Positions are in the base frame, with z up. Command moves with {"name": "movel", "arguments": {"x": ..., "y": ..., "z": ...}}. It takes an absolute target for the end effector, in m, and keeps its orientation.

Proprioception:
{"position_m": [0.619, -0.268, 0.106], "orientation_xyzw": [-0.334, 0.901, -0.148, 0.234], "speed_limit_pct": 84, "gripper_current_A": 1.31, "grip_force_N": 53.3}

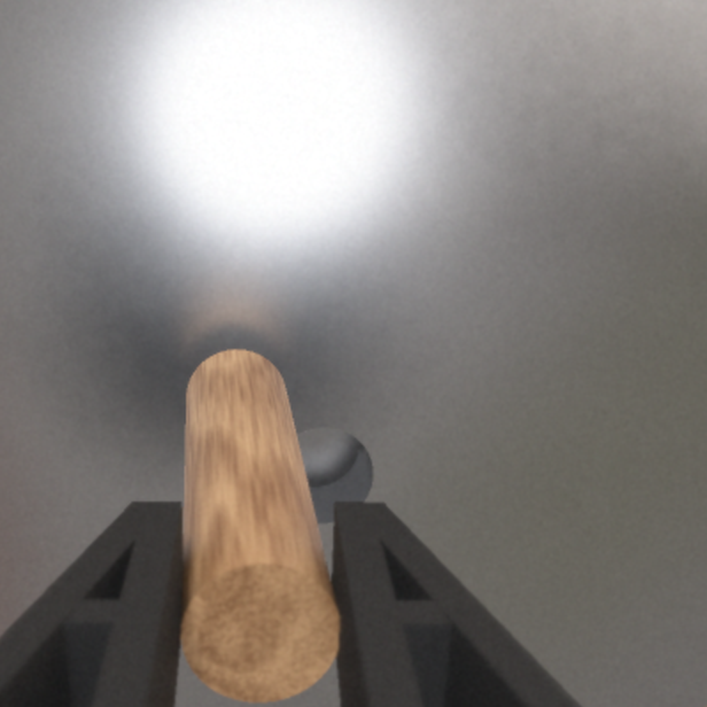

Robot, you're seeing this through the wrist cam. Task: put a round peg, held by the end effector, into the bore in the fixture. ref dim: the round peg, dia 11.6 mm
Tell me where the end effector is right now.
[0.619, -0.268, 0.106]

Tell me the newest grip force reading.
53.3 N

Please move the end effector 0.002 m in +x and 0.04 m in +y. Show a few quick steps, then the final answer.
Now at [0.619, -0.268, 0.106]
Move by [0.002, 0.040, 0.000]
x: 0.619 + 0.002 = 0.621
y: -0.268 + 0.040 = -0.228
z: 0.106 + 0.000 = 0.106
=> {"name": "movel", "arguments": {"x": 0.621, "y": -0.228, "z": 0.106}}
